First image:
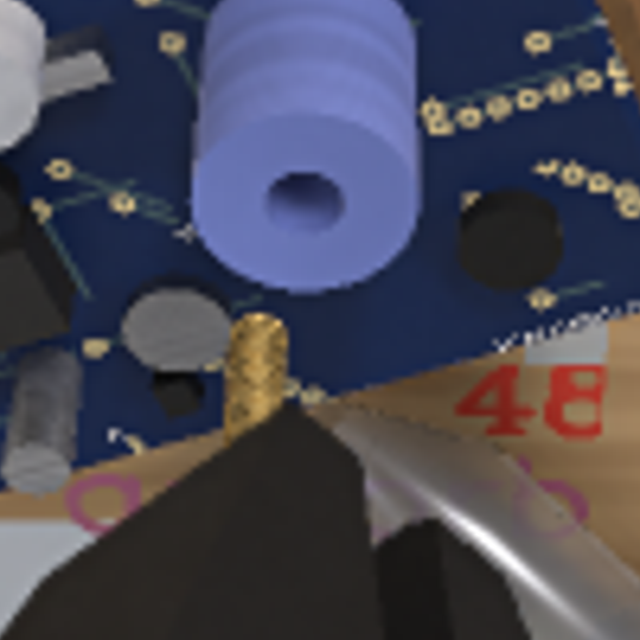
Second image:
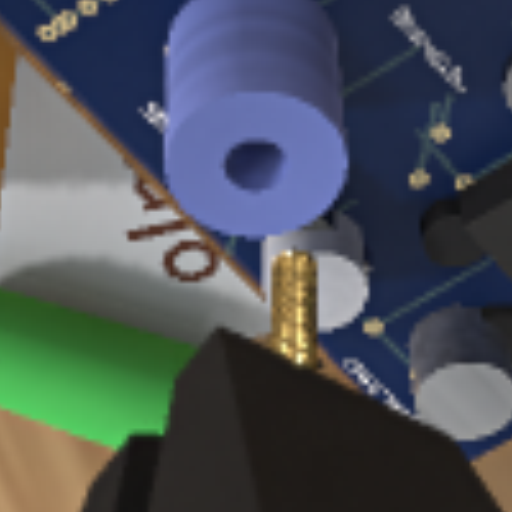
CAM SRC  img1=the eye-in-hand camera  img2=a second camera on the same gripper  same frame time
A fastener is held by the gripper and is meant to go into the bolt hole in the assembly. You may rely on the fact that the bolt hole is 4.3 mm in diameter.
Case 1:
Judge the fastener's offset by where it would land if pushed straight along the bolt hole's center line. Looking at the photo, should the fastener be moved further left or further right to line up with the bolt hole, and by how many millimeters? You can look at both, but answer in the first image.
Further right, 2.1 mm

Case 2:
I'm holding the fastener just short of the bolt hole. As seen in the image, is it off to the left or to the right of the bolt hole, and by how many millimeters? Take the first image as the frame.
To the left, 2.1 mm

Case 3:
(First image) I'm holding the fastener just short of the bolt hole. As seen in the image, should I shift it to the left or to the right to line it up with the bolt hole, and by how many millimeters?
To the right, 2.1 mm

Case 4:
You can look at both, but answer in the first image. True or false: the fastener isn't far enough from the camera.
False
